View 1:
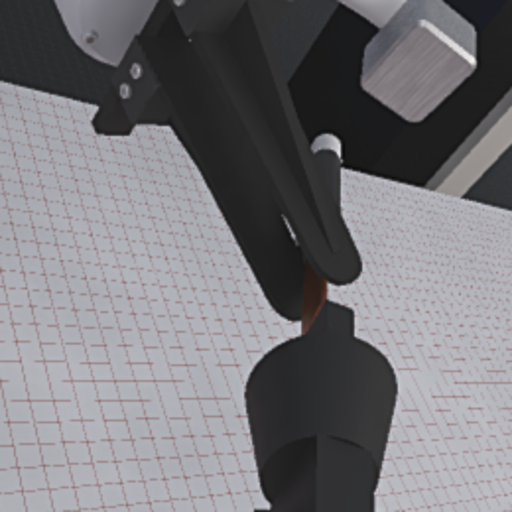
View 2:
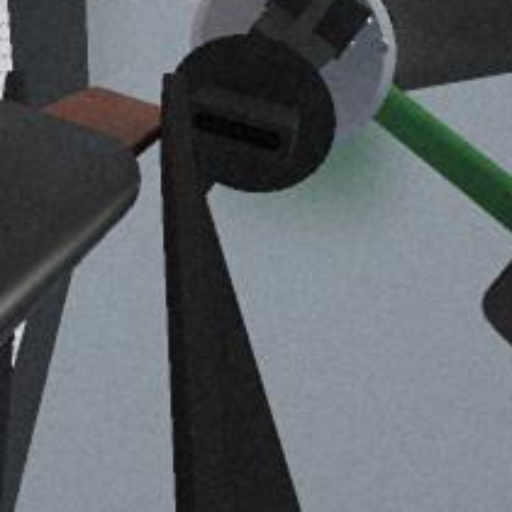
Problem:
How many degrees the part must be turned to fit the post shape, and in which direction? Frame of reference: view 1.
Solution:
1.9° counterclockwise
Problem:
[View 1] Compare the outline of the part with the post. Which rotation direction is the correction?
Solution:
Counterclockwise
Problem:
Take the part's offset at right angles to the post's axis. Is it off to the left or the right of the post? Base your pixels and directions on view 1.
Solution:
right
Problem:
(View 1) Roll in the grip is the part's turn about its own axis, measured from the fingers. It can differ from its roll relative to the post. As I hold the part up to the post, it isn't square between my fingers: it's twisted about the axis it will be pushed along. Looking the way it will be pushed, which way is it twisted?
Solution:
Clockwise
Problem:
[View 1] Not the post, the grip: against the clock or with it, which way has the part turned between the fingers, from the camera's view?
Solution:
with
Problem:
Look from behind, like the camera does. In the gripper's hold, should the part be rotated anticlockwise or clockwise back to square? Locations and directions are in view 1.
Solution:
It should be rotated anticlockwise by 23.4 degrees.
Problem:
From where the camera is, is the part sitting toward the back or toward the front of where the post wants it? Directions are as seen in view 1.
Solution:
front
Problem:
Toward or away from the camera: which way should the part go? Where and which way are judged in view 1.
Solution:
Away from the camera
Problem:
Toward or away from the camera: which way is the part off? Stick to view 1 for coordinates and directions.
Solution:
Toward the camera
